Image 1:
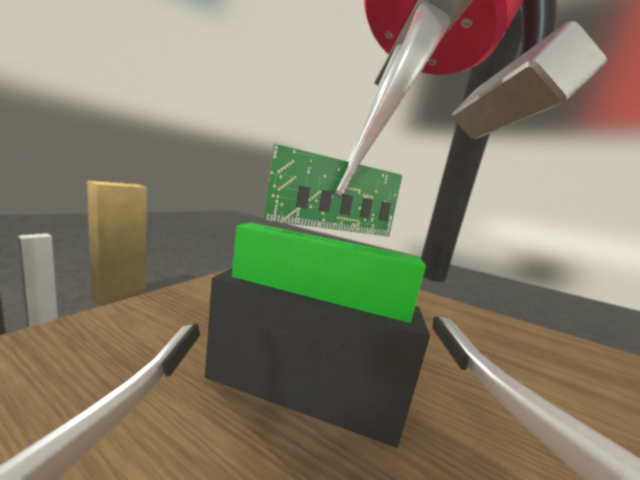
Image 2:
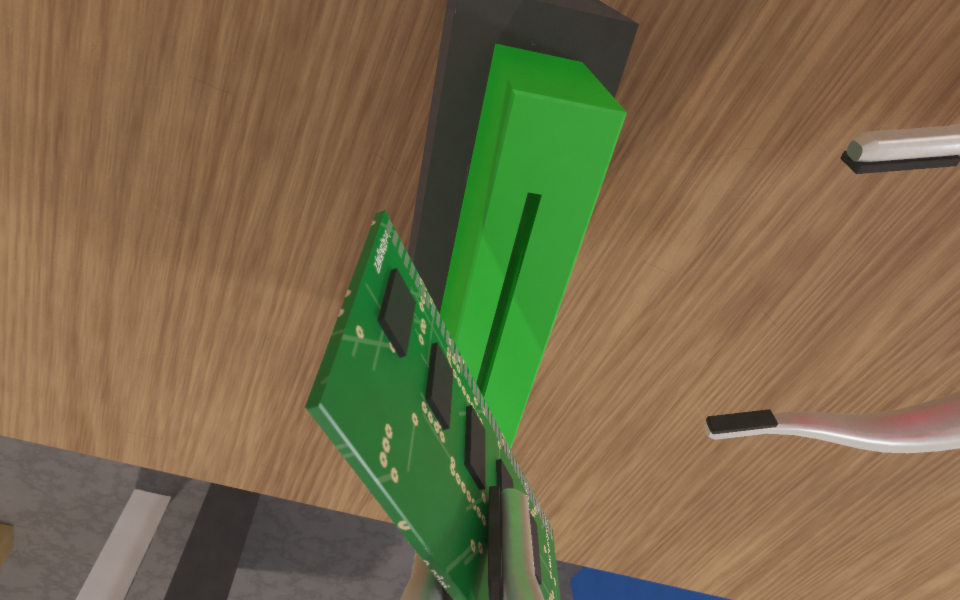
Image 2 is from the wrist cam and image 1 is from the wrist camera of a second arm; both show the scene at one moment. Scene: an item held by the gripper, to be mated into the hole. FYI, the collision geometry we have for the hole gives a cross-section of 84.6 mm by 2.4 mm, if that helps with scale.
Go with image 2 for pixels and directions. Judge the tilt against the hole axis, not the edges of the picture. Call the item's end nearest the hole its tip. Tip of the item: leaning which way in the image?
Right
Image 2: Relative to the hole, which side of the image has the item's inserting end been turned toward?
Right
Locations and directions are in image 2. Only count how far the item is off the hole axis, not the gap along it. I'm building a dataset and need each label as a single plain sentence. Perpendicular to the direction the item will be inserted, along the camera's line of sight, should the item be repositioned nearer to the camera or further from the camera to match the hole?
It should be repositioned further from the camera.
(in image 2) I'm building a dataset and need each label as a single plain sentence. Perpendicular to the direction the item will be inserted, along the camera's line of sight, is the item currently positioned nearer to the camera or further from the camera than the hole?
It is positioned nearer to the camera.
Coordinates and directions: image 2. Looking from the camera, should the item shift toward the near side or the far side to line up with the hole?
Far side
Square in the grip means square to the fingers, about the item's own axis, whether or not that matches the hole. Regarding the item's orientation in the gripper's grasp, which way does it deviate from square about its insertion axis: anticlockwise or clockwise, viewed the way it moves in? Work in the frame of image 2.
Anticlockwise
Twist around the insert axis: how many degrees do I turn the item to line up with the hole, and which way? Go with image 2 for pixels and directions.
33°, clockwise
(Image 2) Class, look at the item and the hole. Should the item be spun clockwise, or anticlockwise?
clockwise
